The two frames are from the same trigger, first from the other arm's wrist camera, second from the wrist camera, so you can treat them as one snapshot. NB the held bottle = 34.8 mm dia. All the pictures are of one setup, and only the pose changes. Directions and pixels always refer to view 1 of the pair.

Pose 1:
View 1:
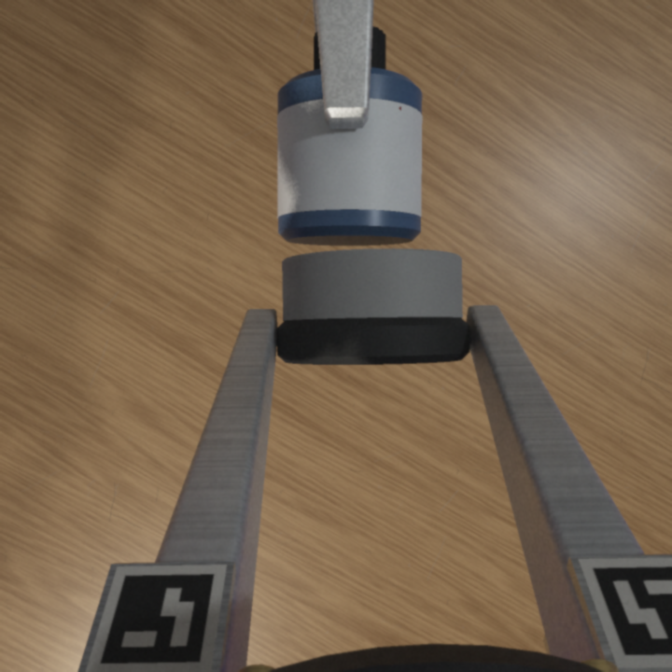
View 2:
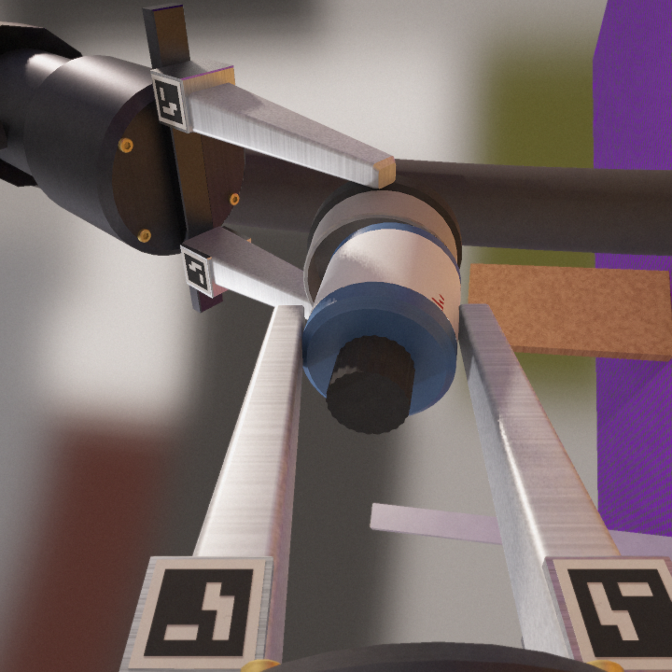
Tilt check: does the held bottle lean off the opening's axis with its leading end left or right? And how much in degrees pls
left, 1.1°
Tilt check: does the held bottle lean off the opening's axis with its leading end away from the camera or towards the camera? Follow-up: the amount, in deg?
away, 3.3°
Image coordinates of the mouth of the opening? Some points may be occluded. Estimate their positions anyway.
(371, 259)
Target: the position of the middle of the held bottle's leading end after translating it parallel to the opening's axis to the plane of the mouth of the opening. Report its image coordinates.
(349, 262)
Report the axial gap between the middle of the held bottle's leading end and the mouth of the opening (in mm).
5.1 mm

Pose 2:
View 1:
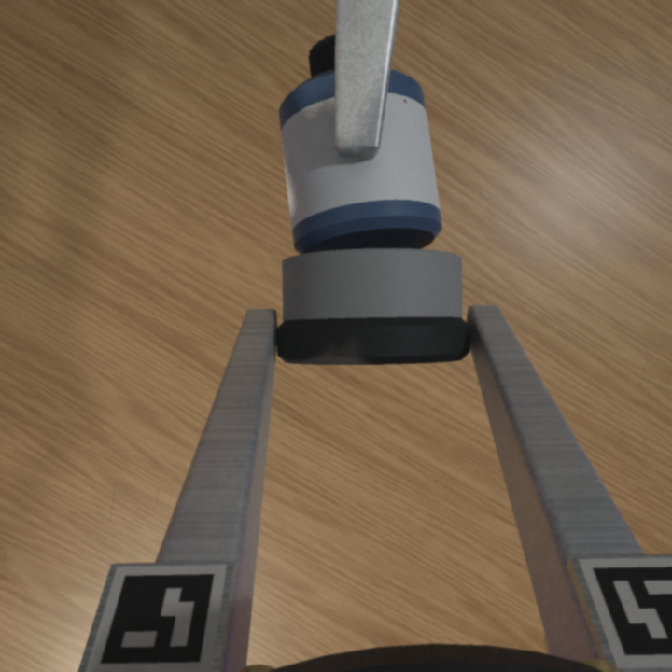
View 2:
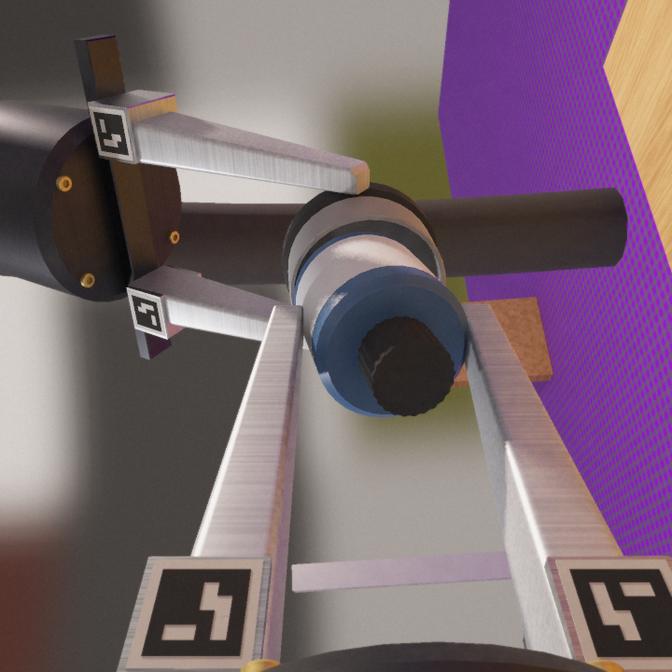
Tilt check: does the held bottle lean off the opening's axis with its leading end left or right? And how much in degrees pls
right, 6.2°
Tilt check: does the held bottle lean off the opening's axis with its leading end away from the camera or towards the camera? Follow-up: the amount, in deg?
towards, 6.5°
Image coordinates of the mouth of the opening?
(371, 259)
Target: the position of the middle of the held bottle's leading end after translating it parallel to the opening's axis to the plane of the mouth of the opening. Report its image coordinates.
(369, 258)
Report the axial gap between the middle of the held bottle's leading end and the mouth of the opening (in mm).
2.5 mm

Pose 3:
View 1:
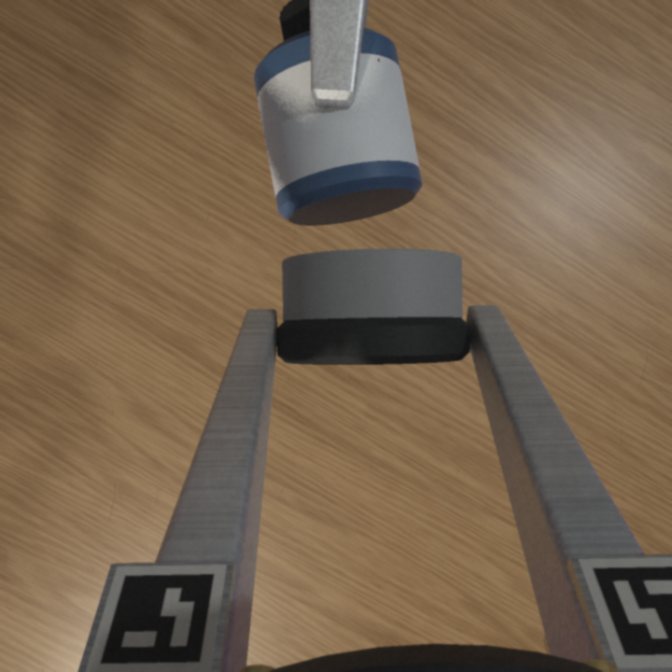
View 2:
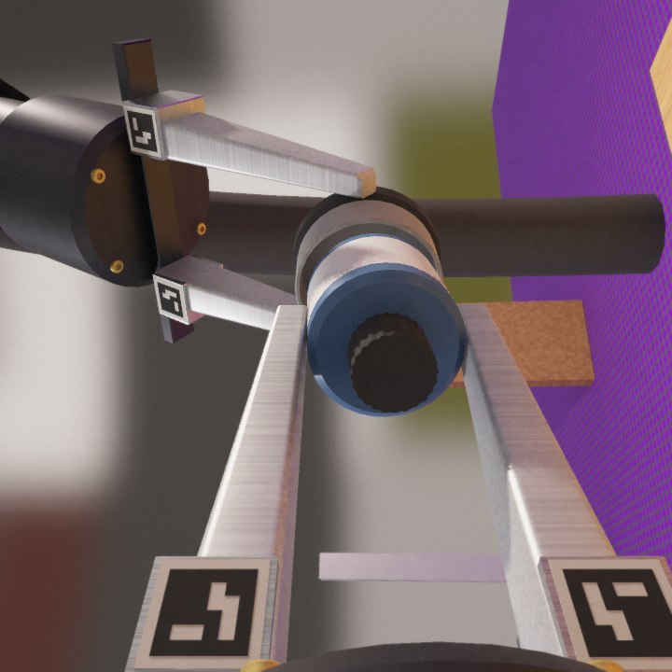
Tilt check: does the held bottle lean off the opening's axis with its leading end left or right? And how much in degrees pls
right, 9.7°
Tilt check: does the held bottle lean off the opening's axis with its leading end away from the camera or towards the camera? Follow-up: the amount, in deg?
towards, 1.7°
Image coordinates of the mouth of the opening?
(371, 259)
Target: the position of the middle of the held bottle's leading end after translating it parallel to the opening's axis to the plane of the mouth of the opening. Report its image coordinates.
(352, 260)
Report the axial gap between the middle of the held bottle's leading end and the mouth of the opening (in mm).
12.4 mm
